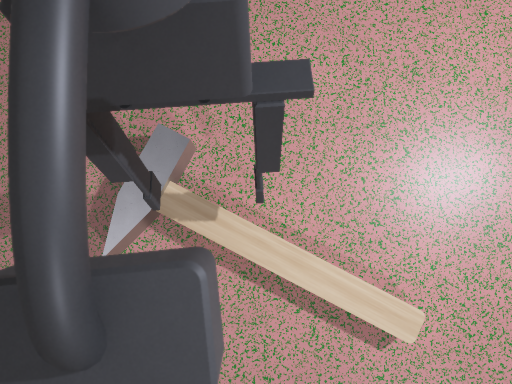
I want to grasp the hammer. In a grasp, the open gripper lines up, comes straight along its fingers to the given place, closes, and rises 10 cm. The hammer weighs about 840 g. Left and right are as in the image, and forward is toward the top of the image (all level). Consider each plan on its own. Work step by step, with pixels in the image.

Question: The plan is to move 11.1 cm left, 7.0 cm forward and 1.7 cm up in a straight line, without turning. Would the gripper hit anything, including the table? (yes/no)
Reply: Path of the gripper's tip: [208, 193] to [57, 97]
Height above the table: 5.9 cm to 7.6 cm
Nothing is in the way.
Answer: no

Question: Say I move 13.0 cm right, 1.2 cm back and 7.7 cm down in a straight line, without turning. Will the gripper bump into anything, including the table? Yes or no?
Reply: Path of the gripper's tip: [208, 193] to [353, 217]
Height above the table: 5.9 cm to -1.8 cm
After 7.3 cm, a finger hits the hammer at [239, 216].
Answer: Yes
